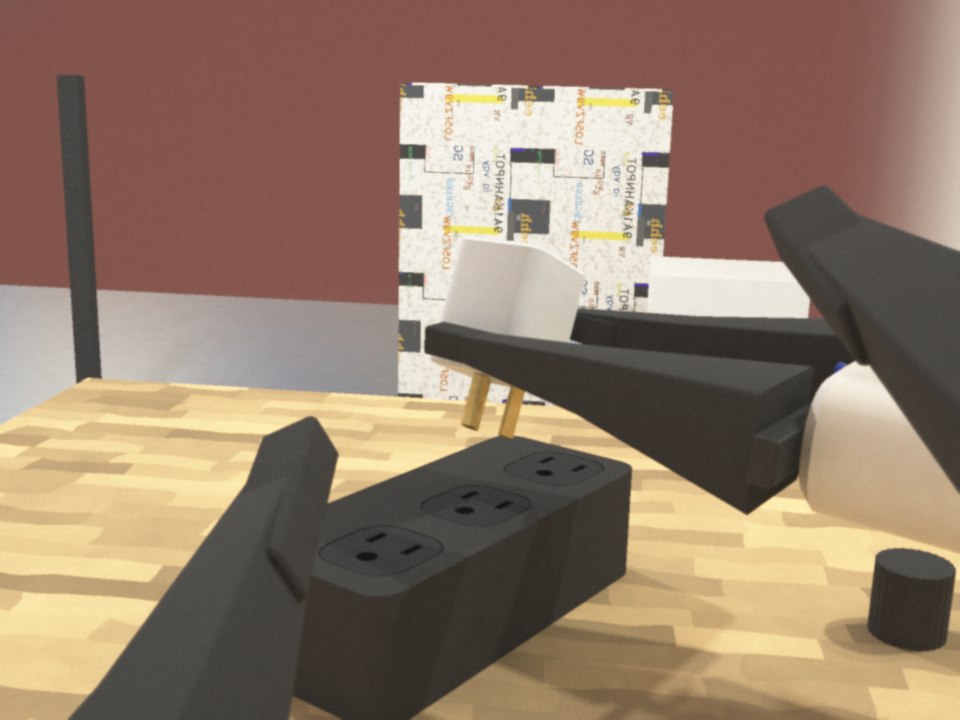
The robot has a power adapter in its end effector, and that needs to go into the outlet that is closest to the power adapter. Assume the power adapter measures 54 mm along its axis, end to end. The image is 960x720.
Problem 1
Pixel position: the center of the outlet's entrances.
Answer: [476, 504]
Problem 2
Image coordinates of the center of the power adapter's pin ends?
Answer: [478, 430]
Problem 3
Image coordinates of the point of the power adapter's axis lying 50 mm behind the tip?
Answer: [521, 268]
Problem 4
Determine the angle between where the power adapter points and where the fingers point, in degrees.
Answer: 92.3 degrees
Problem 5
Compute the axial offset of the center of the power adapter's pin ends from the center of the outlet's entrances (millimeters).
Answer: 23.2 mm
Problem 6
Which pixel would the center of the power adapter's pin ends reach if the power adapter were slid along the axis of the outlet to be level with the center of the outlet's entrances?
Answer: [476, 504]
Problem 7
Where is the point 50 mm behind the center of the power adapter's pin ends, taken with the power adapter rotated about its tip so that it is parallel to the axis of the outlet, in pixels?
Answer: [482, 262]
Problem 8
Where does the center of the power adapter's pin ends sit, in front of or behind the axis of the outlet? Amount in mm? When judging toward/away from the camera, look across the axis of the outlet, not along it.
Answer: behind, 0.2 mm
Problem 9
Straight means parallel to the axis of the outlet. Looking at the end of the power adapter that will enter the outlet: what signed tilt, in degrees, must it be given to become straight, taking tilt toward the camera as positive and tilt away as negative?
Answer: -19.7°
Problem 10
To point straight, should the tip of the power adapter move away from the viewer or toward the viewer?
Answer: away
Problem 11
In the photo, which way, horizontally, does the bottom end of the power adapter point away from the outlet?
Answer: Left
